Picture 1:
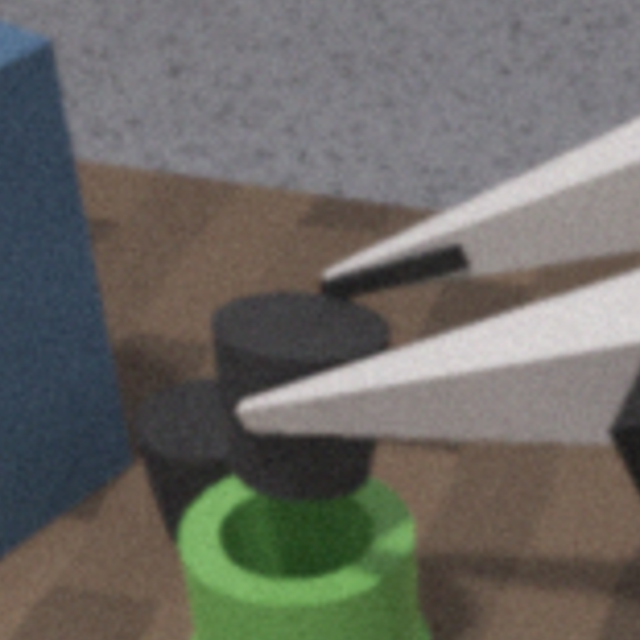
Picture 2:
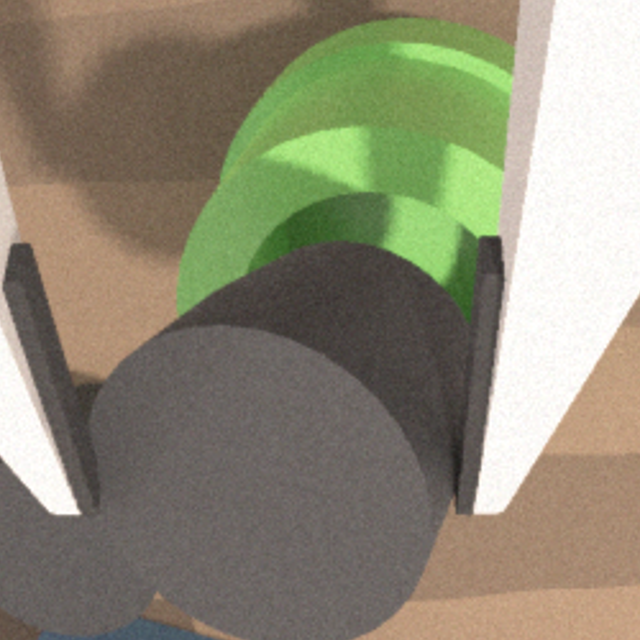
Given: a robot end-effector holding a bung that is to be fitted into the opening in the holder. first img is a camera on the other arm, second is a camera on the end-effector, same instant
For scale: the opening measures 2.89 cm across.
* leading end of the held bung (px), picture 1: [301, 470]
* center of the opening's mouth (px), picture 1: [297, 531]
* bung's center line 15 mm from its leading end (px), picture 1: [301, 387]
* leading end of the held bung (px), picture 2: [355, 360]
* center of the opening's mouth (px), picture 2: [375, 321]
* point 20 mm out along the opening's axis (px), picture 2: [346, 415]
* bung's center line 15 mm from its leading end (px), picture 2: [298, 434]
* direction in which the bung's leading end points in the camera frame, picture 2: [0.32, -0.59, 0.74]
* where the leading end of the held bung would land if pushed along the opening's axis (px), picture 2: [374, 302]
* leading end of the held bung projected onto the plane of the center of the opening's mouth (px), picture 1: [308, 533]

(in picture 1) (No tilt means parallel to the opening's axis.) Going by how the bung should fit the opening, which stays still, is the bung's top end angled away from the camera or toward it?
The top end is angled 9 degrees away from the camera.

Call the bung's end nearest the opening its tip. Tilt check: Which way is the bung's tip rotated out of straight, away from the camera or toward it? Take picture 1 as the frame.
The tip is rotated 9° toward the camera.

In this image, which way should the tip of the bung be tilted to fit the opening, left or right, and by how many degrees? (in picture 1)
Right, 6 degrees

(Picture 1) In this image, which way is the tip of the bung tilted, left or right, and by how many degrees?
Left, 6 degrees

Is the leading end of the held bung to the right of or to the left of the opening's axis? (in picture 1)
right

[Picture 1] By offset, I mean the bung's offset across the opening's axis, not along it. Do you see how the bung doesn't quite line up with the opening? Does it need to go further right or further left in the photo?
It needs to go further left.

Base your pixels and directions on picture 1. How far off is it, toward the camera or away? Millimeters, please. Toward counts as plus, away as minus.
+1 mm

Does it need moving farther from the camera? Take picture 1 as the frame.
Yes.
